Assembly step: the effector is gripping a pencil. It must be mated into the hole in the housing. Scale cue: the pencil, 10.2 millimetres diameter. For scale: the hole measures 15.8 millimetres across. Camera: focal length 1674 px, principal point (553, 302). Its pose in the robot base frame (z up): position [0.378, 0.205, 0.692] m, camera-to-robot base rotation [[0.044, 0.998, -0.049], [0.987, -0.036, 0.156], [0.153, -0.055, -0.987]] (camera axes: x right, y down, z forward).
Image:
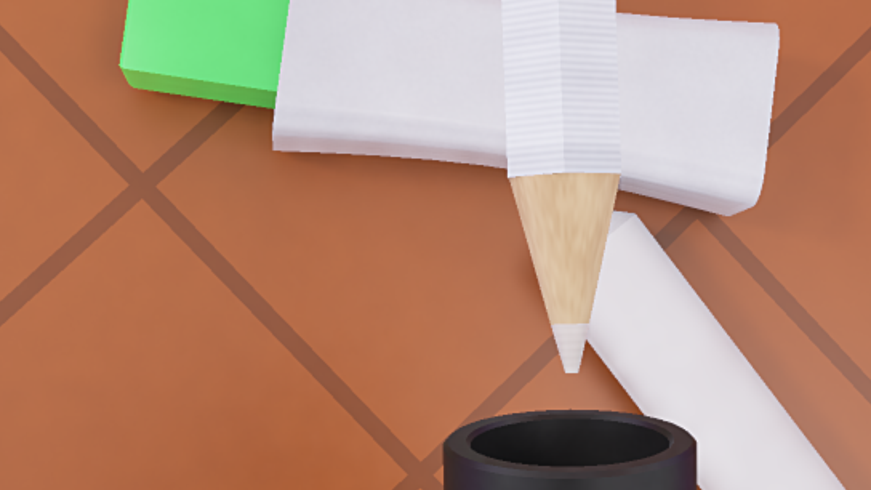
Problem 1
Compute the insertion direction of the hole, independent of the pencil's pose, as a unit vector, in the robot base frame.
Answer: [0.97, 0.00, -0.23]
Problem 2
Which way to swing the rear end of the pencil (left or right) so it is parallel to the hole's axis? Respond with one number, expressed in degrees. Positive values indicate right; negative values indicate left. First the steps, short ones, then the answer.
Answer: Leading end at (571, 372)
20 mm back along its center line: (562, 120)
If it were straight, that would be at (570, 119)
The difference has a component of 7.4 px left
At about 12.79 px/mm, that's 7.4 / 12.79 = 0.6 mm
Its rear end leans asin(0.6 / 20) = 2° that way, so its leading end points right
=> 2
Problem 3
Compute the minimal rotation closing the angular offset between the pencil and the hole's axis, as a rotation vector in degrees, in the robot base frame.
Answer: [0, 11, 0]
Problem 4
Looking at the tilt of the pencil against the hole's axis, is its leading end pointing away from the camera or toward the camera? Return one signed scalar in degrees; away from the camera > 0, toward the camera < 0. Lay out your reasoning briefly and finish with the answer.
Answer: If it were straight, the pencil would be seen about 78° from end-on
It's seen about 88° from end-on
Its rear end leans 88 - 78 = 10° away from the camera, so its leading end points toward the camera
=> -10
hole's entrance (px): (569, 438)
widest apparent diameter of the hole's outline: 199 px
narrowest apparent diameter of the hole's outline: 51 px
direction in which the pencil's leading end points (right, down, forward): [0.04, 1.00, -0.01]
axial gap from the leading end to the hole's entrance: 5.2 mm
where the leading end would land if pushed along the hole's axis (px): (572, 436)
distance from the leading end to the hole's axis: 0.5 mm
